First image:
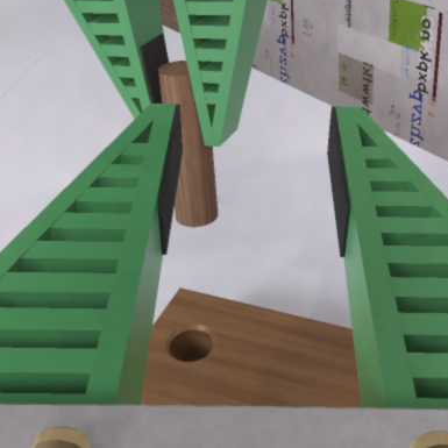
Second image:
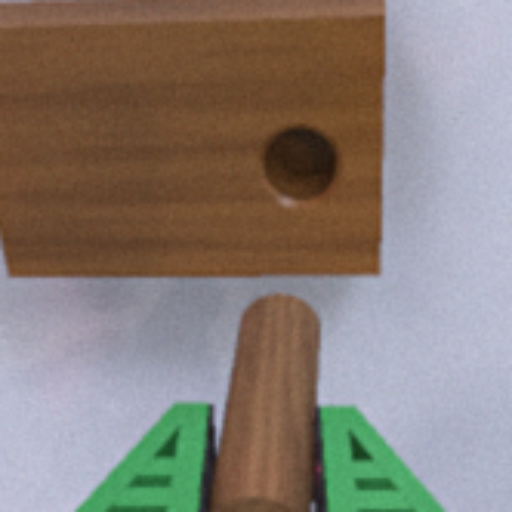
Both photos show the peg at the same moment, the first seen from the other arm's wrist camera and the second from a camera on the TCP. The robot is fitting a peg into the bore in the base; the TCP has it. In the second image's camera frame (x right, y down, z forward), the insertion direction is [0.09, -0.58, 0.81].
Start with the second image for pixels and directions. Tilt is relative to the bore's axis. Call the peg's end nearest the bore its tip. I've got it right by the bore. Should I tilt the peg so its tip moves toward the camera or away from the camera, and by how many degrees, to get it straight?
Tip away from the camera, 3°

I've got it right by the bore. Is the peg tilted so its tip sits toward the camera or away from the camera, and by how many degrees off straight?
Tip toward the camera, 3°

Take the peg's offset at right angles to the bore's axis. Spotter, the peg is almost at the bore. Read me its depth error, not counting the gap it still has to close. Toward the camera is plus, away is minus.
-11 mm

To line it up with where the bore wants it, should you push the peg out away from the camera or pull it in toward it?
Pull in

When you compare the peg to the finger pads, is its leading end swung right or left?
right

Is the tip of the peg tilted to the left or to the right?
The tip is tilted to the left.

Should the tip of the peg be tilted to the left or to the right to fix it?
The tip should be tilted to the right.
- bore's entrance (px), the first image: (191, 342)
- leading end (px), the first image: (197, 215)
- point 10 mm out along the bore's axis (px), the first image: (187, 317)
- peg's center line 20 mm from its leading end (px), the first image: (190, 153)
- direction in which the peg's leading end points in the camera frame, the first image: [0.05, 0.90, 0.43]
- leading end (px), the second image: (280, 329)
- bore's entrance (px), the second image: (299, 167)
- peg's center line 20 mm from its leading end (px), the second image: (271, 408)
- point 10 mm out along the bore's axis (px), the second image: (295, 187)
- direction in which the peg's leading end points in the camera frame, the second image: [0.07, -0.62, 0.78]
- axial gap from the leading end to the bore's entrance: 39 mm
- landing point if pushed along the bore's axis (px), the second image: (298, 226)
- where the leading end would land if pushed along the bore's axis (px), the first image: (208, 318)

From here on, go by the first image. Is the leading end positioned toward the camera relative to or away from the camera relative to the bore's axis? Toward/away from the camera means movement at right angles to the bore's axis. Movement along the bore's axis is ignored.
away

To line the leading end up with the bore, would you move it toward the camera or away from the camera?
toward
